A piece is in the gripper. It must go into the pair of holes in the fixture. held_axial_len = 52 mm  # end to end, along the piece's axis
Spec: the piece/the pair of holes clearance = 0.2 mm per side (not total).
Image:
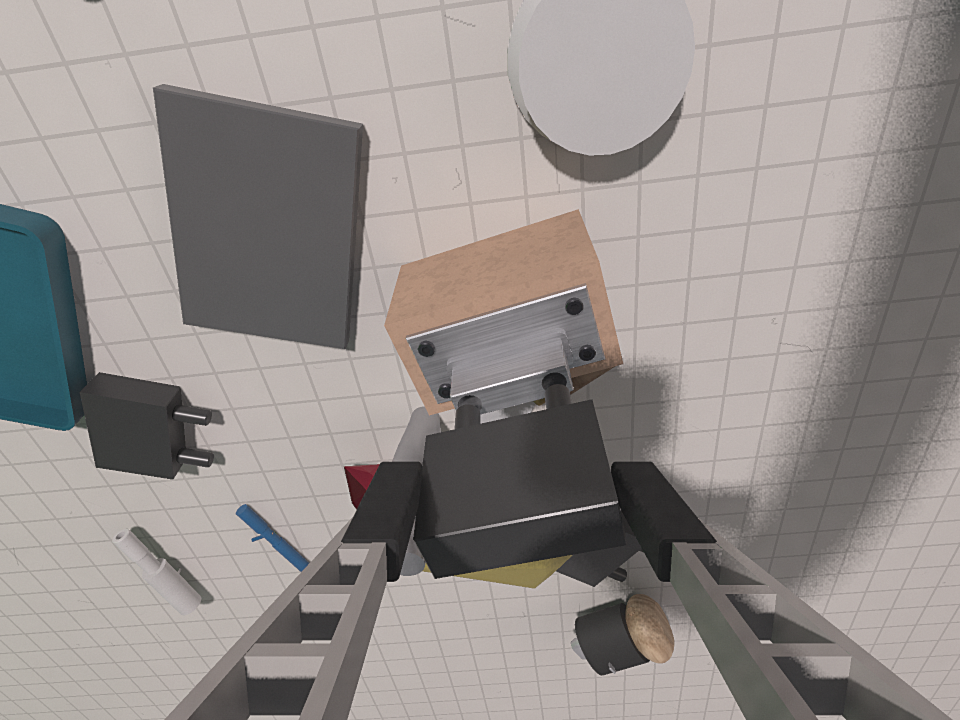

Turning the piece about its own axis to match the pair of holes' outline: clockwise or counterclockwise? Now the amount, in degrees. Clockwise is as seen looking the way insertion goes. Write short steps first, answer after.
Across its leading end, its midline runs from (456, 415) to (569, 390)
Matched to the pair of holes, that would run from (457, 417) to (568, 388)
So it's rolled about 3° clockwise
Answer: 3 deg counterclockwise
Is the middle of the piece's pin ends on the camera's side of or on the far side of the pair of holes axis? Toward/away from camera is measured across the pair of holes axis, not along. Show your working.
Leading end at (511, 403), pair of holes at (511, 394)
Gap along the axis ≈ 7.5 mm
Pushed straight in, it lands at (510, 388)
Its miss has a component of 5.7 px towards the camera
Scale that way ≈ 2.52 px/mm
Offset = 5.7 / 2.52 = 2.3 mm
Answer: Camera's side
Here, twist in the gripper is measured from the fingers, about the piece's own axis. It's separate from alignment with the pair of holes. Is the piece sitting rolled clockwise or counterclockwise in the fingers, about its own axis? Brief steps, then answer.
Across its leading end, its midline runs from (456, 415) to (569, 390)
Square in the fingers, that would run from (453, 403) to (569, 403)
So it's rolled about 16° counterclockwise
Answer: Counterclockwise
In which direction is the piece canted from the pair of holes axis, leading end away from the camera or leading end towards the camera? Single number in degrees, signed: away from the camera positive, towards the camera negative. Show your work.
If it were straight, the piece would be seen about 38° from end-on
It's seen about 38° from end-on
Its back end leans 38 - 38 = 0°
Answer: 0
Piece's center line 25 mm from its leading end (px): (515, 461)
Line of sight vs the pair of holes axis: 38 deg
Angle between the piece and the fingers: 24 deg
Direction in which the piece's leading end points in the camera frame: [0.00, -0.57, 0.82]
